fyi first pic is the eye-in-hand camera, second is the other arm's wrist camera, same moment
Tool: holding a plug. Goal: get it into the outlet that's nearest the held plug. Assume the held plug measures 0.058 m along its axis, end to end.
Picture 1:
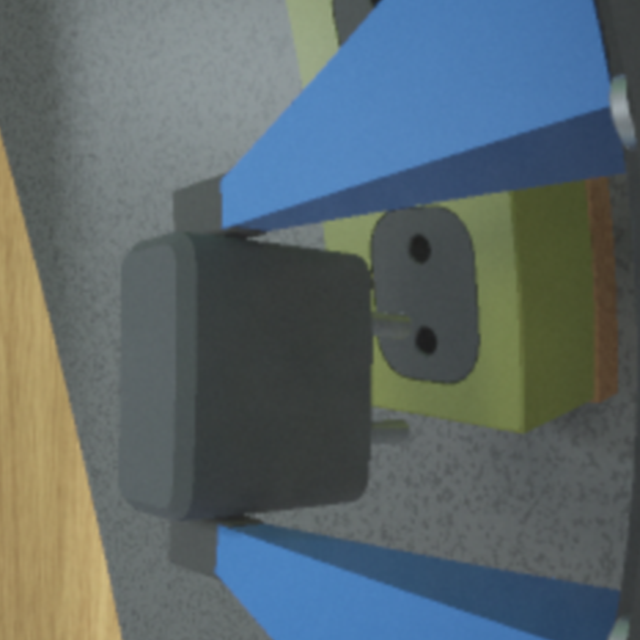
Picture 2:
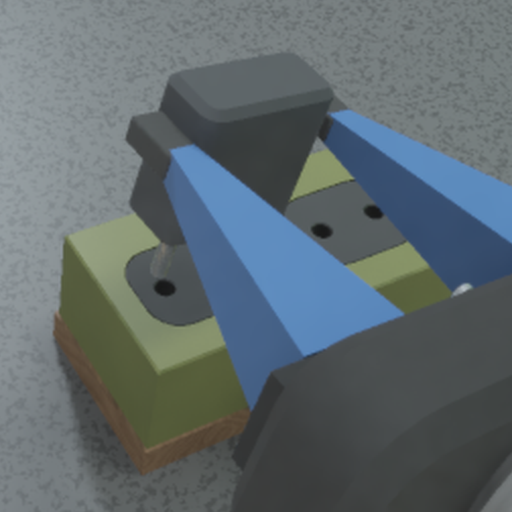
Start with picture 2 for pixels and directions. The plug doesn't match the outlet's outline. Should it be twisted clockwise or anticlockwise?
clockwise
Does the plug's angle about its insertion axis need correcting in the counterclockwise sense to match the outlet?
No.
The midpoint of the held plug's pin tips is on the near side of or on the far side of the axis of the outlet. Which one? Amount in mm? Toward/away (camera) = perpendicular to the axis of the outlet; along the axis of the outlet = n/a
near side, 16 mm
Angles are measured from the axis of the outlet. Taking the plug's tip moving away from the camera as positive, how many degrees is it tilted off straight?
-7°
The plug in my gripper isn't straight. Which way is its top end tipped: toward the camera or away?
Away from the camera.
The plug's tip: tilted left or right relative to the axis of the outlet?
left
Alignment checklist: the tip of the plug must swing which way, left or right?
right
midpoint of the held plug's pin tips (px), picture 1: (404, 378)
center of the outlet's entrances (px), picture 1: (422, 295)
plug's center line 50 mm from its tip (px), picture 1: (188, 376)
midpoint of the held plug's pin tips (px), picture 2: (186, 264)
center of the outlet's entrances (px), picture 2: (194, 276)
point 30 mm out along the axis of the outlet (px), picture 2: (208, 198)
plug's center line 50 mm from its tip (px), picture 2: (245, 106)
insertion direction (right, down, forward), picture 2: [-0.09, 0.70, 0.71]
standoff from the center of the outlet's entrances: 21 mm
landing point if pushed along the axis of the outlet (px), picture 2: (177, 319)
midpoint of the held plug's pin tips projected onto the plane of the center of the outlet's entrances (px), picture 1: (468, 358)
